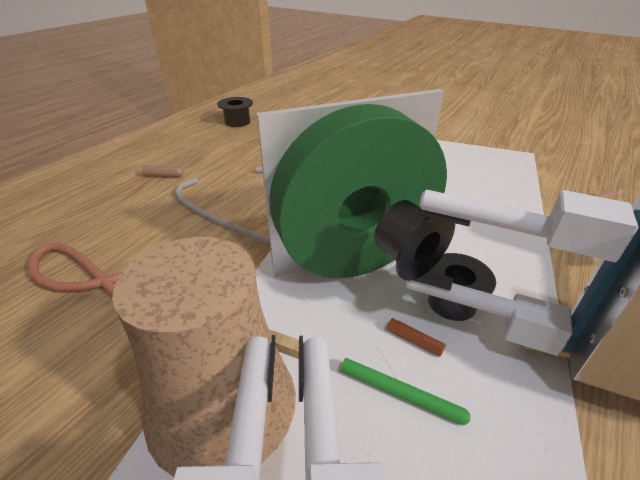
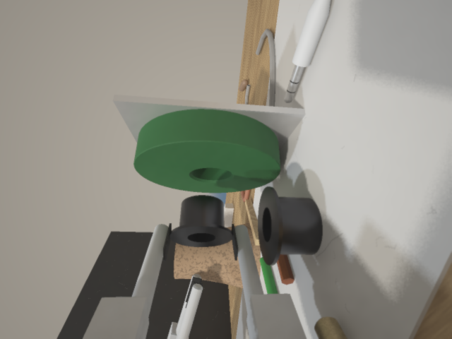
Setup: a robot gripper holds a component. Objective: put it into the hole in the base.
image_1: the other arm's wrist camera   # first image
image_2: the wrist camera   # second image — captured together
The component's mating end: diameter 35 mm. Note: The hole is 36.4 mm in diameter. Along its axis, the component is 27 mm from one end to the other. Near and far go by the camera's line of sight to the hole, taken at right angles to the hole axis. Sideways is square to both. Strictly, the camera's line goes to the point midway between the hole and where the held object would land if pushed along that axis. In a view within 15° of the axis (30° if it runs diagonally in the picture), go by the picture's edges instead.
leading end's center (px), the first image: (395, 224)
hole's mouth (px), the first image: (364, 212)
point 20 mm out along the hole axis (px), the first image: (377, 228)
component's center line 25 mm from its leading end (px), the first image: (424, 245)
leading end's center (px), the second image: (202, 205)
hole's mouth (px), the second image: (211, 176)
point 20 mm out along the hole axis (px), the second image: (210, 197)
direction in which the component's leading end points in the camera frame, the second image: [-0.03, -0.81, 0.58]
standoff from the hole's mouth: 28.4 mm
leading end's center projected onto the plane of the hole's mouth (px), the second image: (204, 172)
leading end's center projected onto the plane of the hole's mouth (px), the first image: (374, 201)
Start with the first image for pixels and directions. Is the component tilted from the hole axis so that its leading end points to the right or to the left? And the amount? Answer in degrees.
left, 11°
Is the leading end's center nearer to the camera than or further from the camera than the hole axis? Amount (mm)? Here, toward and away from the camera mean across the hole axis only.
nearer, 0.9 mm
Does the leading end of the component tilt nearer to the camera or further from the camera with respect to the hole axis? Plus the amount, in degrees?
nearer, 10°
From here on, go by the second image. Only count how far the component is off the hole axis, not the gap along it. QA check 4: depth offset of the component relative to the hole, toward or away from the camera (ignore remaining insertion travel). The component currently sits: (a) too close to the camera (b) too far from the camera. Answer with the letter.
a
